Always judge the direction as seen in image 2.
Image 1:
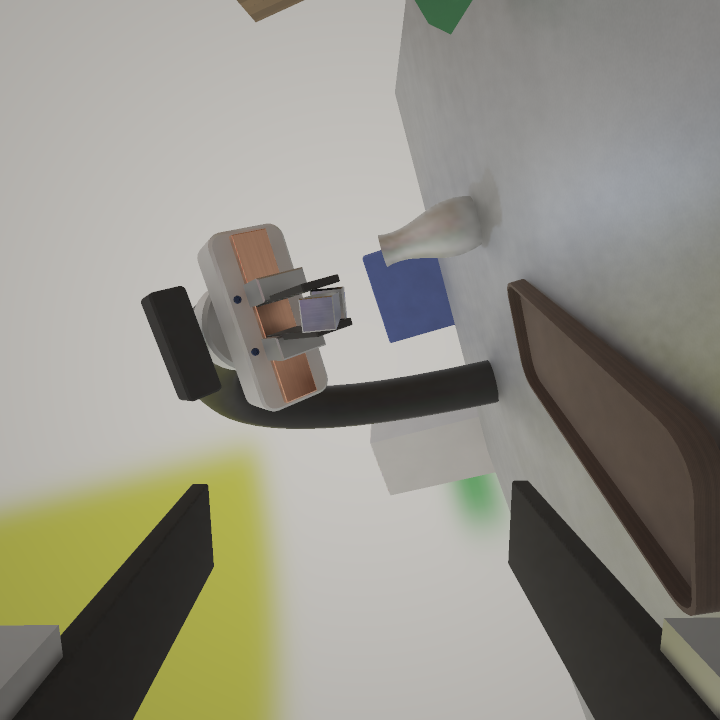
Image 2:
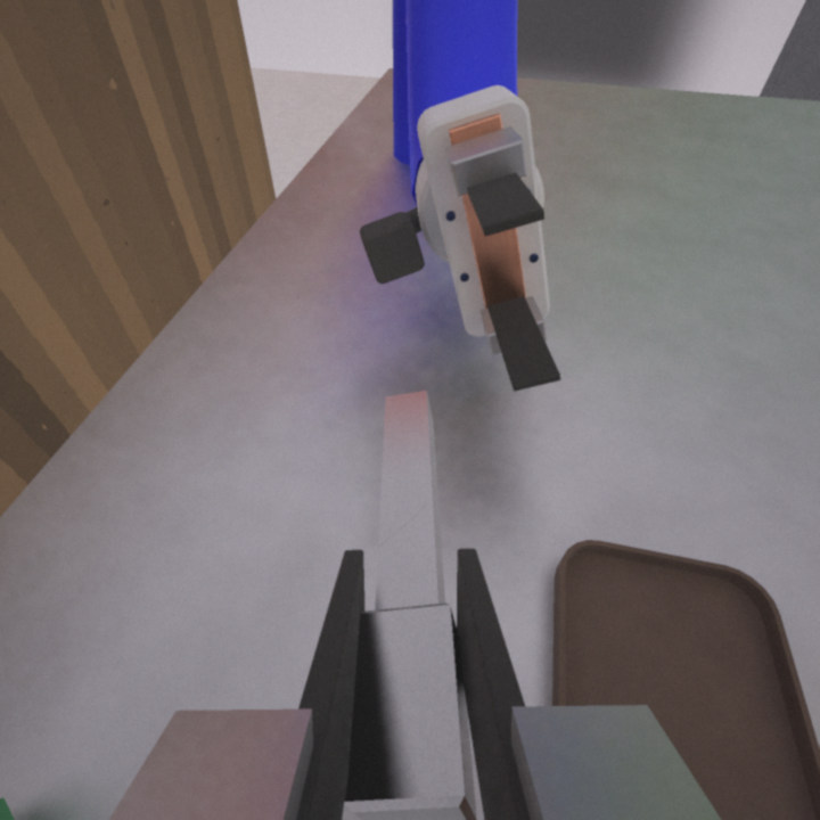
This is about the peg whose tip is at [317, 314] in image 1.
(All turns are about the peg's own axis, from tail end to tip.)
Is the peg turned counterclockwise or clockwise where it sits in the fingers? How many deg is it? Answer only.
11° counterclockwise
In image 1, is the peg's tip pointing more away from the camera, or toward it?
Toward
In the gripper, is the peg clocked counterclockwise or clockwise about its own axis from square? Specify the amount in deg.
11° counterclockwise
